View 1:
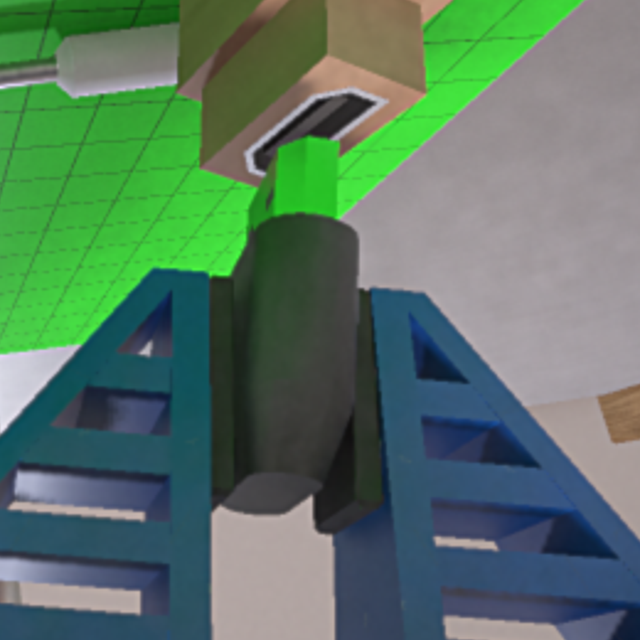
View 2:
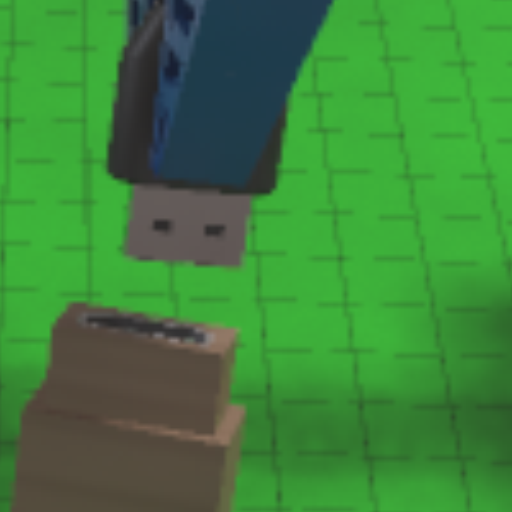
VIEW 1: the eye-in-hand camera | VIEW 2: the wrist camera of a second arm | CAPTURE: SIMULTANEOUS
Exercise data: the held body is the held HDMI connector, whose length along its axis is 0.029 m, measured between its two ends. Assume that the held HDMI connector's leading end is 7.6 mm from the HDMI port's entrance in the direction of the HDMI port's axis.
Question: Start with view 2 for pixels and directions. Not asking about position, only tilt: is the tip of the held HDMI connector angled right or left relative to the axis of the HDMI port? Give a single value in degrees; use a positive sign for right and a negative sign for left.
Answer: -0.3
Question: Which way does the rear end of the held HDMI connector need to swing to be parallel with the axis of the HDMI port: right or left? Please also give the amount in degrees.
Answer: 0.3 deg left
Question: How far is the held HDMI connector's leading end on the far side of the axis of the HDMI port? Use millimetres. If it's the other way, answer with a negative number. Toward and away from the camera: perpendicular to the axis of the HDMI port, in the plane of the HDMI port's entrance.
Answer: 3.4
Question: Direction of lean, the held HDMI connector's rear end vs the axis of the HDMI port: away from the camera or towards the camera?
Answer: away
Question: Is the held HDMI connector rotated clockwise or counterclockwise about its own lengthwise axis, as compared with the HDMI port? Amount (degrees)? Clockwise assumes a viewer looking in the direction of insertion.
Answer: 19.8 deg counterclockwise
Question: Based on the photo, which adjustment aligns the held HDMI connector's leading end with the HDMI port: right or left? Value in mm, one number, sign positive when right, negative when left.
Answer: -2.8
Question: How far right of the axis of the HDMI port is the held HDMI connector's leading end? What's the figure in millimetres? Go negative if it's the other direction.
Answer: 2.8
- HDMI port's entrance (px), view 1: [304, 134]
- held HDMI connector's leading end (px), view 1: [287, 181]
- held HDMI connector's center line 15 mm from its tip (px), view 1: [278, 332]
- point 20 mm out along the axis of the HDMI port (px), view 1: [306, 325]
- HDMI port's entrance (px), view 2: [146, 327]
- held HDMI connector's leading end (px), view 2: [179, 260]
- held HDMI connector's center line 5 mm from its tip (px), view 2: [185, 217]
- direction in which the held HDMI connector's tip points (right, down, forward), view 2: [-0.12, 0.94, 0.33]
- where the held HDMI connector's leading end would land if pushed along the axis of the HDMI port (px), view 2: [171, 322]
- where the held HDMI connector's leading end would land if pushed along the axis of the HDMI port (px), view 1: [286, 110]
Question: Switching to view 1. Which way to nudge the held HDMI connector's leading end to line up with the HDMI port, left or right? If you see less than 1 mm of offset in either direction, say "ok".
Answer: right
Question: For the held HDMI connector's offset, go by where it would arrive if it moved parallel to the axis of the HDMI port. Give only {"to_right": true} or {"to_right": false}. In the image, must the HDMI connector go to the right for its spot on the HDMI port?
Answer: {"to_right": true}
